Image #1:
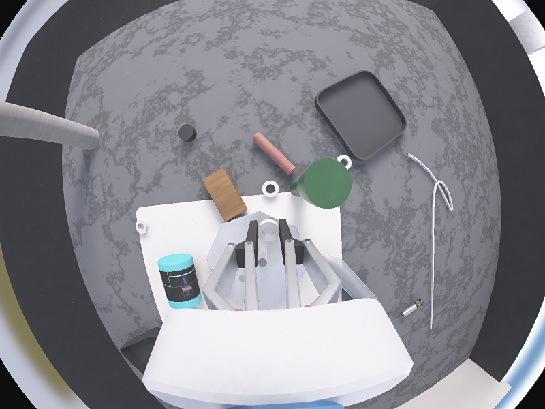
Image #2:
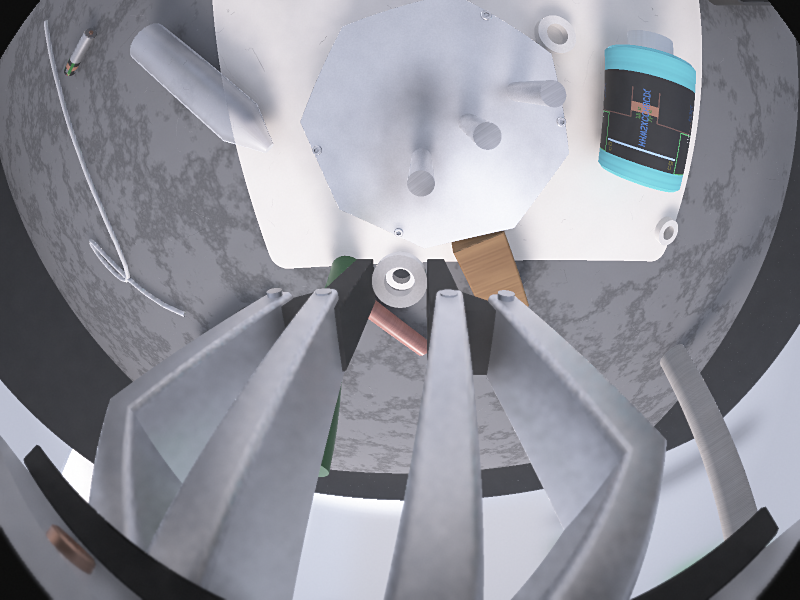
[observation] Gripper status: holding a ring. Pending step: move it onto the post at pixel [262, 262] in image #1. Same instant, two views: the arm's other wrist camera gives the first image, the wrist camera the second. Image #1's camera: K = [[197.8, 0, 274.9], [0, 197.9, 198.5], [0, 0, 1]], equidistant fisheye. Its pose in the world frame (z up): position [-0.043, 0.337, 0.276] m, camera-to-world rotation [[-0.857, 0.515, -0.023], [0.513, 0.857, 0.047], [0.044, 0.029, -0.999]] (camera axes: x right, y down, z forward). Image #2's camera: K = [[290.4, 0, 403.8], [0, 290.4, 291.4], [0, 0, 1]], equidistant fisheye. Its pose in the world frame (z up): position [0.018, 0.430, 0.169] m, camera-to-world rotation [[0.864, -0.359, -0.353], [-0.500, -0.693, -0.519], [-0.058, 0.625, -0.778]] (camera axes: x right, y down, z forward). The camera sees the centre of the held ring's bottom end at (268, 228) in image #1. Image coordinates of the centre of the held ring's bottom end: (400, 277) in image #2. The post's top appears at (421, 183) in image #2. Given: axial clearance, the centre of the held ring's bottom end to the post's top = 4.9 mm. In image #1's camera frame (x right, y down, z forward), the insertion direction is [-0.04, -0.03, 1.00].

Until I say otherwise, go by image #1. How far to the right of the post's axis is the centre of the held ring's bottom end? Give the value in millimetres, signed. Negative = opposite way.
6
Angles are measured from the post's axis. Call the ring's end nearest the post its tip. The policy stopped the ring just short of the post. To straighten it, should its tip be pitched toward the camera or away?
Its tip should be pitched away from the camera.
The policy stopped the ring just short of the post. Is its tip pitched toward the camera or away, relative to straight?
Its tip is pitched toward the camera.
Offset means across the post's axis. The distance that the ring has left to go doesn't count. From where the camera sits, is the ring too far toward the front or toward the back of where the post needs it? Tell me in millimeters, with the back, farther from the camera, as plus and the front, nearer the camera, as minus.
-40 mm
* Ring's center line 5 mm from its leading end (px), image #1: (268, 231)
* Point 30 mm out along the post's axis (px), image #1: (261, 272)
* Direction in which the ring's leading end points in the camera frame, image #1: [-0.06, -0.34, 0.94]
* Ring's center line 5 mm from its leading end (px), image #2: (399, 281)
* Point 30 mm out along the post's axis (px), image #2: (420, 215)
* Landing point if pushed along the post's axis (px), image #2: (401, 270)
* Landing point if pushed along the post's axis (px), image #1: (268, 227)
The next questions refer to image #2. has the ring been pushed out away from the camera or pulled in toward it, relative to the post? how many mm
pushed out away from the camera, 41 mm
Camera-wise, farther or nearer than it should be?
Farther
